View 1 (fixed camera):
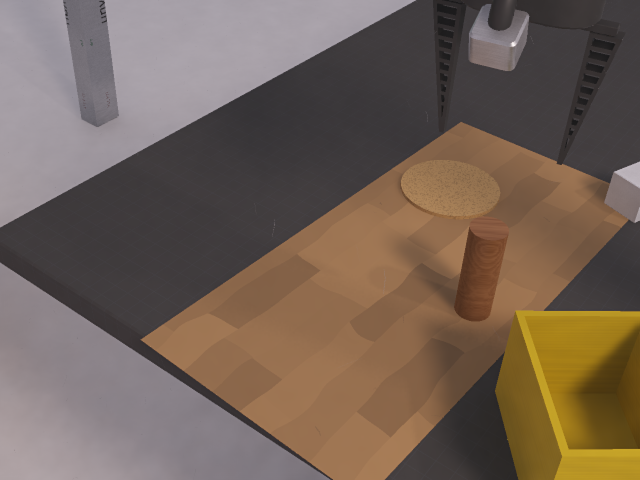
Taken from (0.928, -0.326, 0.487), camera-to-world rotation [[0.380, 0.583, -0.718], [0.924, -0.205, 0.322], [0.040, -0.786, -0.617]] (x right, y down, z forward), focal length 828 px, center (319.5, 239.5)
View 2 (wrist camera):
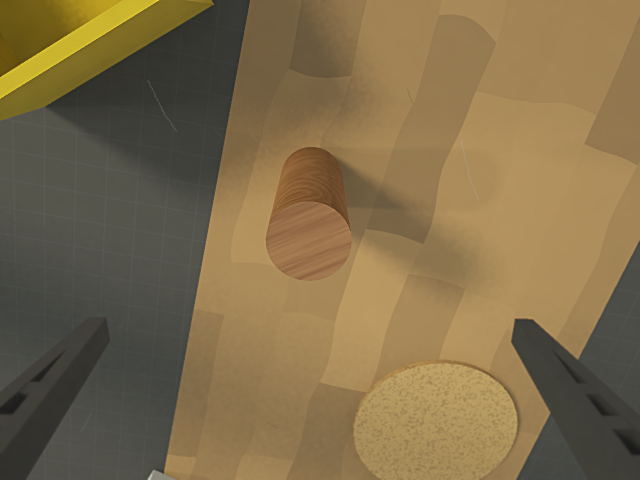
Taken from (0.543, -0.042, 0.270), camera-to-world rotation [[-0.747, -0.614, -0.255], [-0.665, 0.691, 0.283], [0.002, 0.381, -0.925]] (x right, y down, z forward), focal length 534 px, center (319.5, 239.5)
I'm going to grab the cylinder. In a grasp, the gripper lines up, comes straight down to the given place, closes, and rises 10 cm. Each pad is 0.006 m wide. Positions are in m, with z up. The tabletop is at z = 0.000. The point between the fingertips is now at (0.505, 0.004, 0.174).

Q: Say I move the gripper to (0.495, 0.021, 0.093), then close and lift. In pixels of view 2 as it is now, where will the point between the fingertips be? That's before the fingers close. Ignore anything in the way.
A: (302, 257)

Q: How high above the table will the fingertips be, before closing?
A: 0.093 m

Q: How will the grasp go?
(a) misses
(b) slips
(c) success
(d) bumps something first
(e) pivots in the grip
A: a

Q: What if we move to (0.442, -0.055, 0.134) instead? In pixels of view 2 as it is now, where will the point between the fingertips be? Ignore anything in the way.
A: (622, 244)

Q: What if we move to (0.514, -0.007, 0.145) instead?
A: (311, 218)

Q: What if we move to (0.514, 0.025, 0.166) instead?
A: (217, 348)
